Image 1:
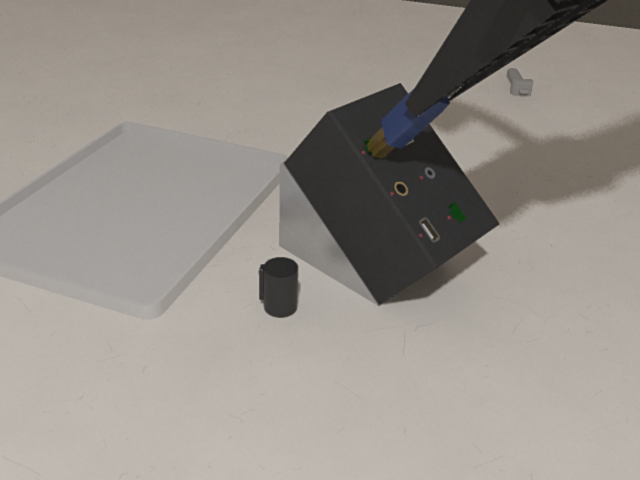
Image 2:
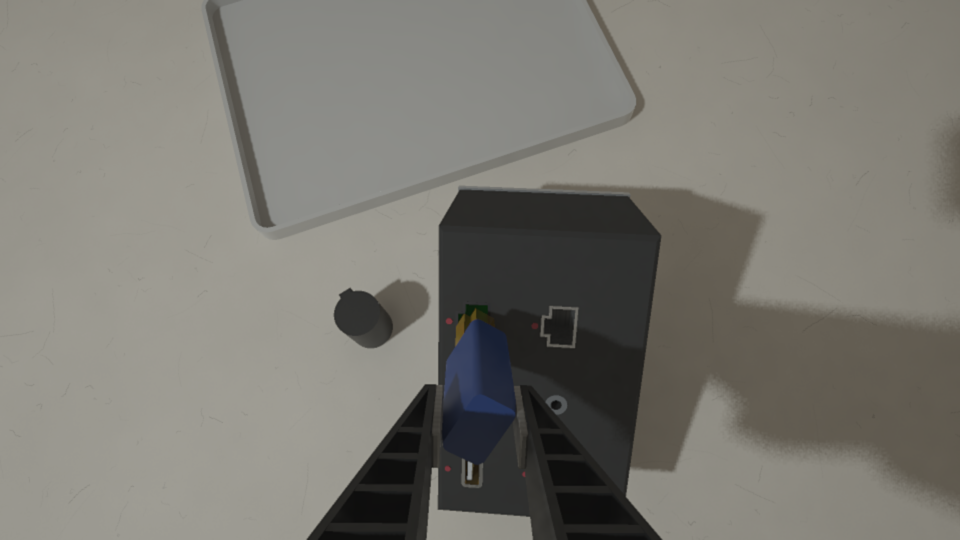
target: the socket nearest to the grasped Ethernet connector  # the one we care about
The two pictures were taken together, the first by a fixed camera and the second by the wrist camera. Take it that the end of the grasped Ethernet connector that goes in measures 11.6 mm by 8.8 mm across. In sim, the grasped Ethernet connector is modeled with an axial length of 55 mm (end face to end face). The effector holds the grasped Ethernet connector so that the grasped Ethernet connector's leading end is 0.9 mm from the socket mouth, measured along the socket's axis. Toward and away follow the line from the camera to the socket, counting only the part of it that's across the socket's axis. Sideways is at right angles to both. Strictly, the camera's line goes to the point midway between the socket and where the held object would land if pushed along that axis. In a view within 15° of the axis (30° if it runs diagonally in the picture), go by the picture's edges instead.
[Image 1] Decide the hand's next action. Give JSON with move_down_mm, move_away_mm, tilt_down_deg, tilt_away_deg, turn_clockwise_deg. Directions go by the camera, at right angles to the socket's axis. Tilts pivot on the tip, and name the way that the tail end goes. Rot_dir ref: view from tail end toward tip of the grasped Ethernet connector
{"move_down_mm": -1.4, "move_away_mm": 0.5, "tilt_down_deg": -1, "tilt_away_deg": -6, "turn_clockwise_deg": -29}
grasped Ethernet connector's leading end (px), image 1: (375, 149)
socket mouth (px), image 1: (373, 148)
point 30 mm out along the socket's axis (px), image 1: (402, 118)
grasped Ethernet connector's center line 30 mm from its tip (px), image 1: (408, 118)
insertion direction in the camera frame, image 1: [-0.46, 0.41, 0.79]
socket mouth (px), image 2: (476, 322)
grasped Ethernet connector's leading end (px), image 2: (475, 327)
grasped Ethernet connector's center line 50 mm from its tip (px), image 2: (478, 418)
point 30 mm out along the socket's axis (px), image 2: (466, 368)
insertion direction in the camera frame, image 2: [0.08, -0.32, 0.94]
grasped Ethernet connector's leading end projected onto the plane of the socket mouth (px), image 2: (475, 326)
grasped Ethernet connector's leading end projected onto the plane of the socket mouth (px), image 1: (374, 150)
